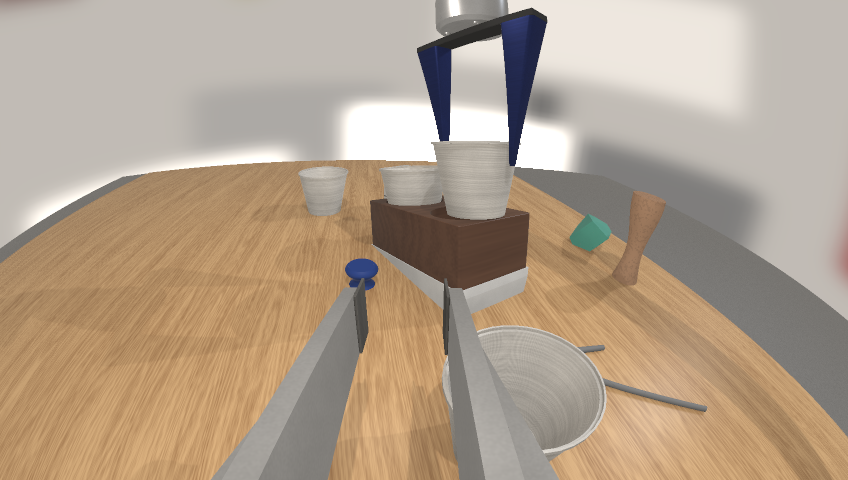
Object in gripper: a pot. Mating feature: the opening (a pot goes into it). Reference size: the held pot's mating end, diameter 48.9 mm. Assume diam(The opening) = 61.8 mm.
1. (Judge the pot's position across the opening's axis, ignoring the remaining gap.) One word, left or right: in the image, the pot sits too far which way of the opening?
right
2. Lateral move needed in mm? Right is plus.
-9.3 mm
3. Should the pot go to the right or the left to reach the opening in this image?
The left
